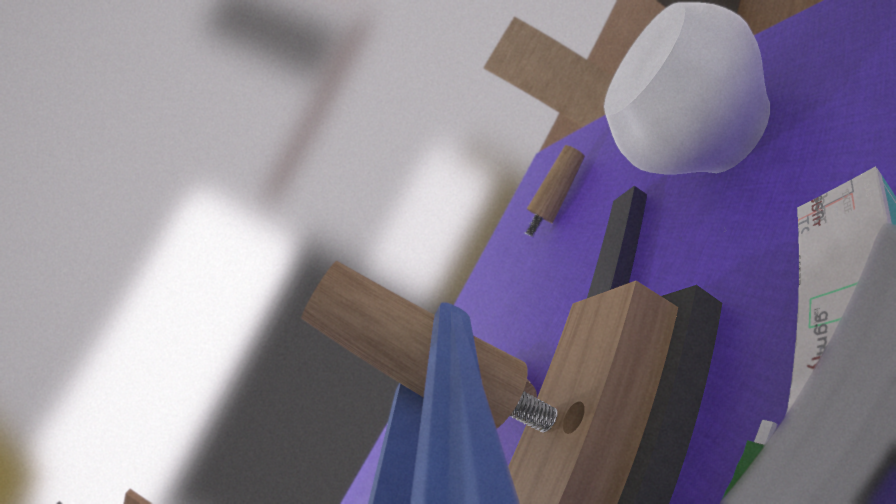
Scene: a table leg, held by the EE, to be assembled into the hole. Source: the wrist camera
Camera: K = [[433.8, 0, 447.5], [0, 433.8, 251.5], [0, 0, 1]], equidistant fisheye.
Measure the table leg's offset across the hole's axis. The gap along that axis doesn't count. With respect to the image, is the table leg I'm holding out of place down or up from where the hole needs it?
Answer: down

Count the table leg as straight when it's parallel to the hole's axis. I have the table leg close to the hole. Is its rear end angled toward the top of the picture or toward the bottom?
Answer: Top

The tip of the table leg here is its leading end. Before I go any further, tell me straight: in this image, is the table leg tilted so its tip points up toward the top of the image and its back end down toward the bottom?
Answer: No

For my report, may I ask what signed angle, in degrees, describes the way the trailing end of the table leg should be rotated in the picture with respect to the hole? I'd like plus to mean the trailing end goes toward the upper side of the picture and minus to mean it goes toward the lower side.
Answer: -3°

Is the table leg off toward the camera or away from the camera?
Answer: away from the camera

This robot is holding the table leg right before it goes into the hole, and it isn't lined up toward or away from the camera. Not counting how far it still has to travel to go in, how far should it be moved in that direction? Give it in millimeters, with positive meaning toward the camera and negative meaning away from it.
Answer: +14 mm

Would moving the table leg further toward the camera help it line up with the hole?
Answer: Yes
